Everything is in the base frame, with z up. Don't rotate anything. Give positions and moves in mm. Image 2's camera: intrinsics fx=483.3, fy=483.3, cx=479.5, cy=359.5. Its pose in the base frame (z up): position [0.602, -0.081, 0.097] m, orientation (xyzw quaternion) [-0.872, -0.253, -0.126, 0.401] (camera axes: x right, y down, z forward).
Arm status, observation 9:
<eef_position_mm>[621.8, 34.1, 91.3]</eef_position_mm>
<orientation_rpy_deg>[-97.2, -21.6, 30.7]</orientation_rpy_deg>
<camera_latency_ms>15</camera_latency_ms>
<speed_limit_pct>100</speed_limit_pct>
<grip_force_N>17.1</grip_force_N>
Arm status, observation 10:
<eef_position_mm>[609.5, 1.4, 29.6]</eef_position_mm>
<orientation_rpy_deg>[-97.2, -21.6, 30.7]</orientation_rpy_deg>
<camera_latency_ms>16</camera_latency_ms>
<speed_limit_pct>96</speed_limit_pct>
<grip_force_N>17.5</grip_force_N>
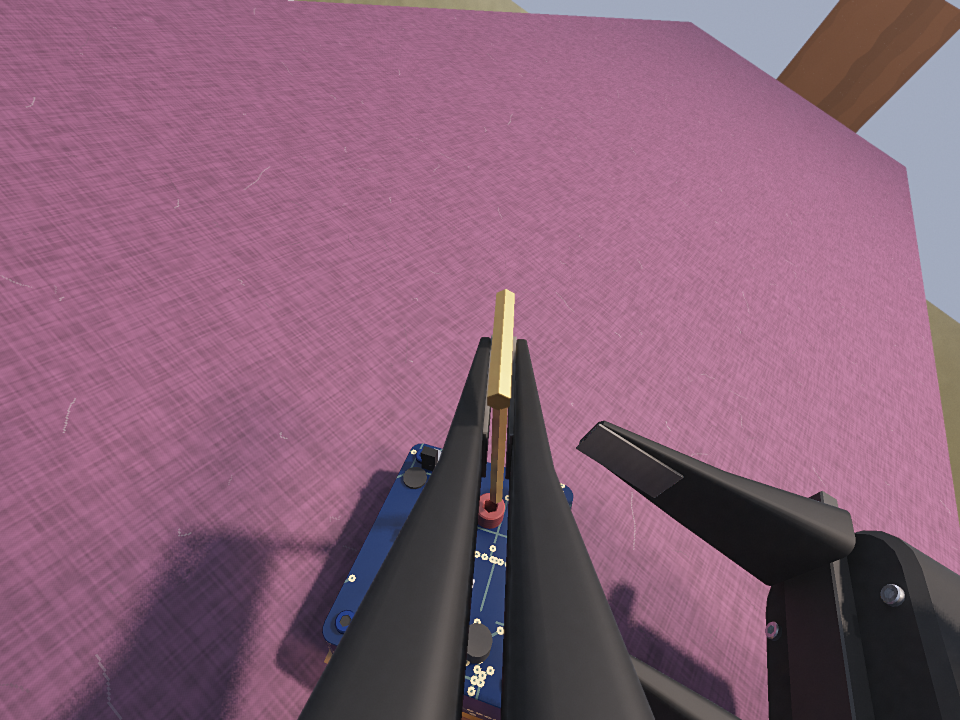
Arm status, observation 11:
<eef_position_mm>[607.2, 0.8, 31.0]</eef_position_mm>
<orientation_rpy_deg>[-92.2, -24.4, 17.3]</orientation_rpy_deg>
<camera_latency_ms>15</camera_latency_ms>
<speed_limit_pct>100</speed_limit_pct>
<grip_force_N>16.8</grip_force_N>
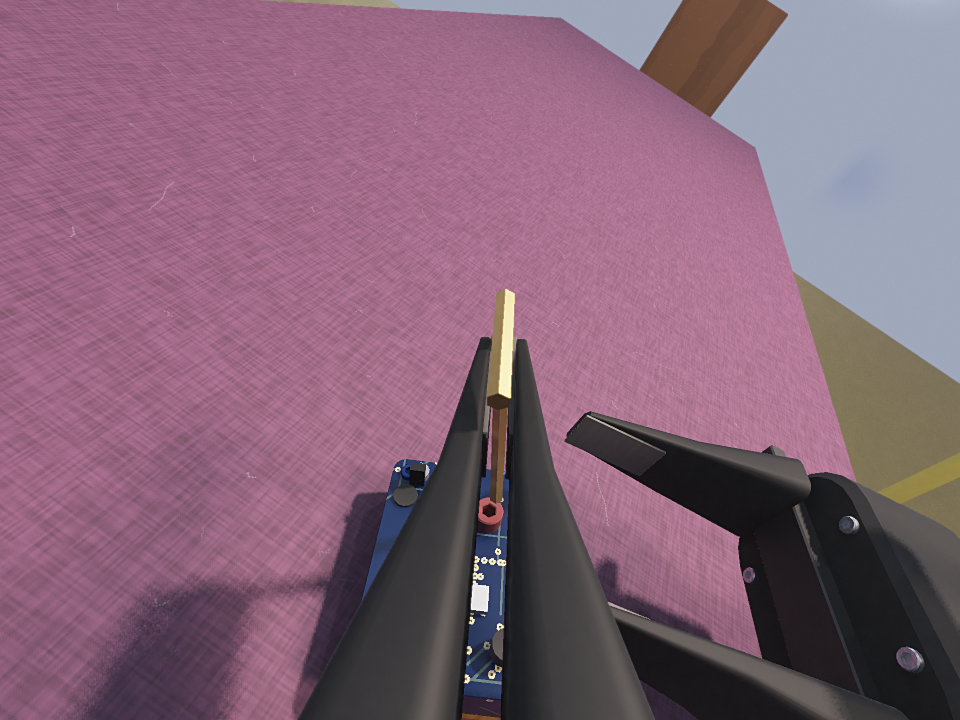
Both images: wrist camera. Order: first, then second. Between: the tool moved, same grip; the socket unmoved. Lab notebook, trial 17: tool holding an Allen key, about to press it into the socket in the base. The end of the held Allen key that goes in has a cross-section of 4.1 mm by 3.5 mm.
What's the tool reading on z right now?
31.0 mm

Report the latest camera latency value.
15 ms

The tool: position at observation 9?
[621.8, 34.1, 91.3]

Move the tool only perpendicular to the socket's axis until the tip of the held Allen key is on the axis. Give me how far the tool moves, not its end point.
[-1.1, -0.6, -0.4]
